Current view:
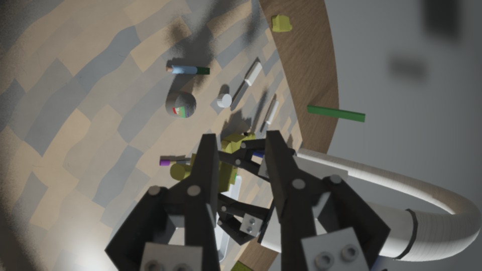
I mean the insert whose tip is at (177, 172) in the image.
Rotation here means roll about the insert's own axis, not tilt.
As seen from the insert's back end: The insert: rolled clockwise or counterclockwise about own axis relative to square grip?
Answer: Clockwise
